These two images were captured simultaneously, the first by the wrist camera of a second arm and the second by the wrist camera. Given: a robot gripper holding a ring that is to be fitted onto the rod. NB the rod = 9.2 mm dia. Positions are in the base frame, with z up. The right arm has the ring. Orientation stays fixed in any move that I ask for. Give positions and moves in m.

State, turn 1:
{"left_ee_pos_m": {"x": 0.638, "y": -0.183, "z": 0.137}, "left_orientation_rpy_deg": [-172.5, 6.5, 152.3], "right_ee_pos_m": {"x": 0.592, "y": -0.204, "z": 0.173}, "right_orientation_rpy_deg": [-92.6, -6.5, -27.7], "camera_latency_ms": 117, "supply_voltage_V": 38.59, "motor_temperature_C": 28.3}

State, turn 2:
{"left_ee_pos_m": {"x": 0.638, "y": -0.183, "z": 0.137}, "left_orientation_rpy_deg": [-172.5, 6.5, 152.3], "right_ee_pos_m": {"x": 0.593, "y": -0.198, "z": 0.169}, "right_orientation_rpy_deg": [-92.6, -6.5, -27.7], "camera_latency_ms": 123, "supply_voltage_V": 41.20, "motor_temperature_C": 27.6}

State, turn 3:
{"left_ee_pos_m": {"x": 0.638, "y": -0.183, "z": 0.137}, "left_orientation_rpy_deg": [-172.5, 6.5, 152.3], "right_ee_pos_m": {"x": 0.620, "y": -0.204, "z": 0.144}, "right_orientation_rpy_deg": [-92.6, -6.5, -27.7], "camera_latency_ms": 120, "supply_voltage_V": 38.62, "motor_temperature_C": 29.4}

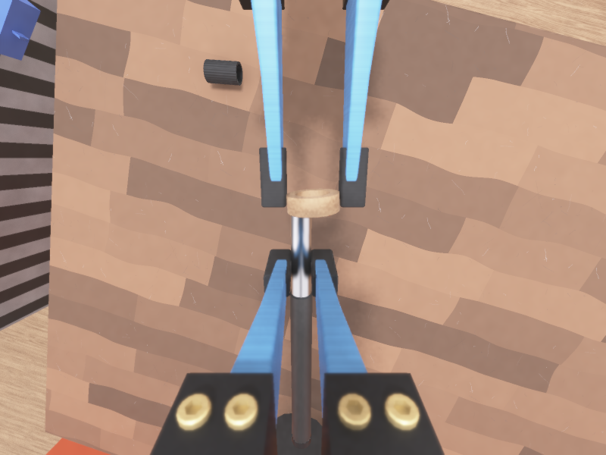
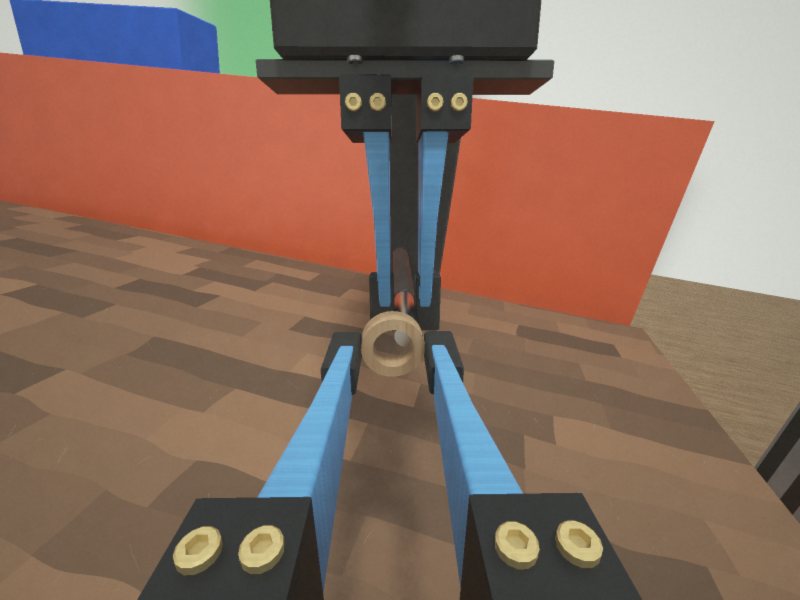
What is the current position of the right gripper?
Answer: {"x": 0.620, "y": -0.204, "z": 0.144}
